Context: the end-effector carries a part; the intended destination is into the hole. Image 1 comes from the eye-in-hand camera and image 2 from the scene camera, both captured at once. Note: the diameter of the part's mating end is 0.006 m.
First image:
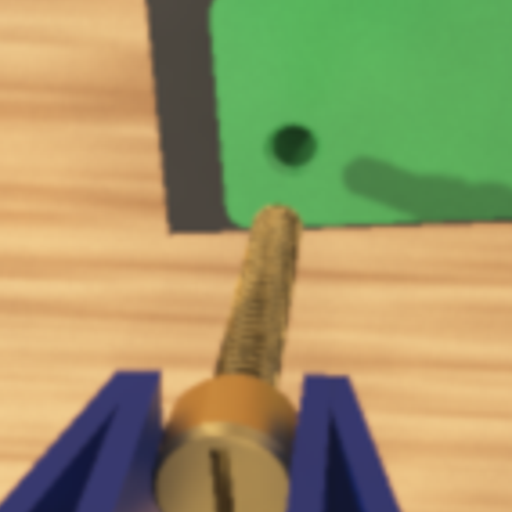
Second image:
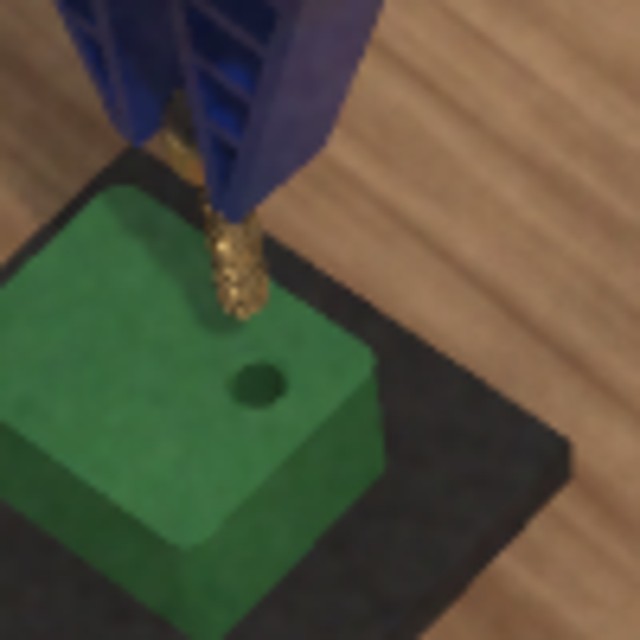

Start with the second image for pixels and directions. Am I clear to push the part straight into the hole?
Yes. It's lined up and straight, so slide it straight in.
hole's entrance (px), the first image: (293, 149)
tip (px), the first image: (277, 226)
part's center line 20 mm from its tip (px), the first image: (252, 350)
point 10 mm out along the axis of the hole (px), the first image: (285, 189)
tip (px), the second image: (243, 295)
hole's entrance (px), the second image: (258, 380)
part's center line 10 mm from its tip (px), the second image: (235, 246)
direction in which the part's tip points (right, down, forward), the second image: [0.03, 0.56, 0.83]
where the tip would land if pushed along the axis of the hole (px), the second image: (257, 380)
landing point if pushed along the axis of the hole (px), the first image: (293, 149)
